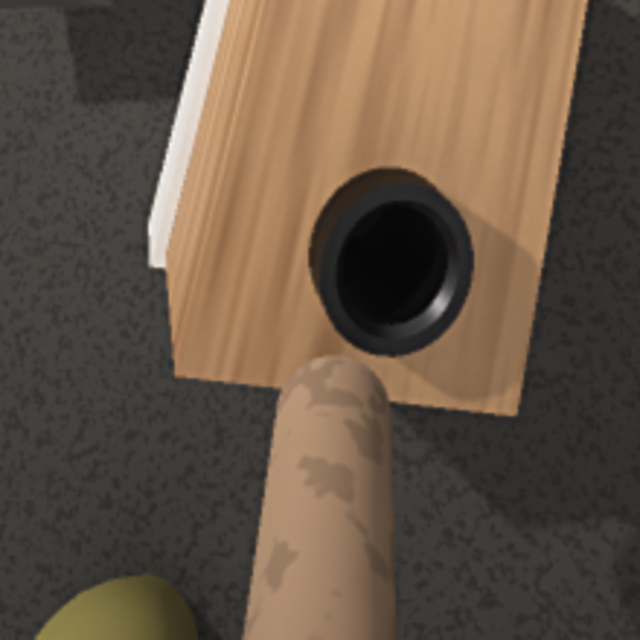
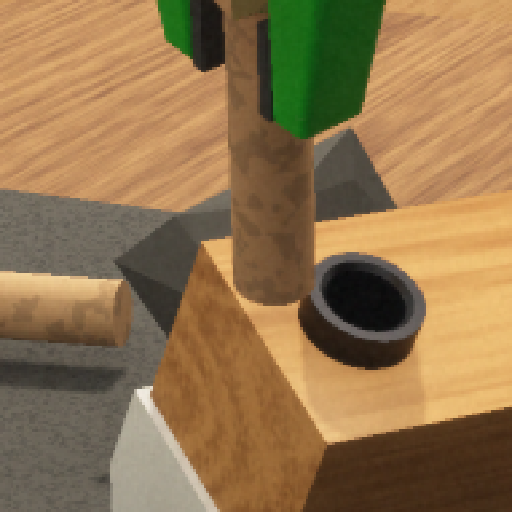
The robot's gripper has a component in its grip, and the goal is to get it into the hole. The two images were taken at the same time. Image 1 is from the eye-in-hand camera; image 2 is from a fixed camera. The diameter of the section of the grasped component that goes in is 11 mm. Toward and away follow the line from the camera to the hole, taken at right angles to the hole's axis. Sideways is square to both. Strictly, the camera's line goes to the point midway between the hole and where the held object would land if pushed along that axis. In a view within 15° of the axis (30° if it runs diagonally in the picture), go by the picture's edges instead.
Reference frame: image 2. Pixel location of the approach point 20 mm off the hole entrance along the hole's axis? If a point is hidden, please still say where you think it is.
(408,192)
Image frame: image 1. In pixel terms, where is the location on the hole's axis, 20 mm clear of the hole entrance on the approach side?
(467,366)
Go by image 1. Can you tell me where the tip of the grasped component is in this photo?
(333,413)
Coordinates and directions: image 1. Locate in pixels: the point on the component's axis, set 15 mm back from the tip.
(325,547)
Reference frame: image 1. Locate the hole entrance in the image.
(398,268)
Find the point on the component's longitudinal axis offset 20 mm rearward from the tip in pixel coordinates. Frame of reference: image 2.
(271,159)
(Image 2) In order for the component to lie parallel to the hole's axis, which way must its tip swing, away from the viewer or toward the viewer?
Away
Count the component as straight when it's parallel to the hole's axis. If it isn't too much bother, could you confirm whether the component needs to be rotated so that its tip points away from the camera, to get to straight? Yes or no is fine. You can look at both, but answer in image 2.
Yes
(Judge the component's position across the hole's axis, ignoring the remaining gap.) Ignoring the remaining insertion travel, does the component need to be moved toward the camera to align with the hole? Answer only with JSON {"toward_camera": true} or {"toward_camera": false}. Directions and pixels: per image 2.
{"toward_camera": false}
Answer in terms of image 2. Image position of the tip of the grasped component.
(274,280)
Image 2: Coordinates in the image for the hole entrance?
(367,296)
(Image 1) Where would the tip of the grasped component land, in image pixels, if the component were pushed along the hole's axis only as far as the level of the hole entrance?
(330,403)
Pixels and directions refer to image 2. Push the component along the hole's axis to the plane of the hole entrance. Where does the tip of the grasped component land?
(271,288)
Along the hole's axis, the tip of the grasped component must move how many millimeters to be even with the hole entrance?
1.7 mm
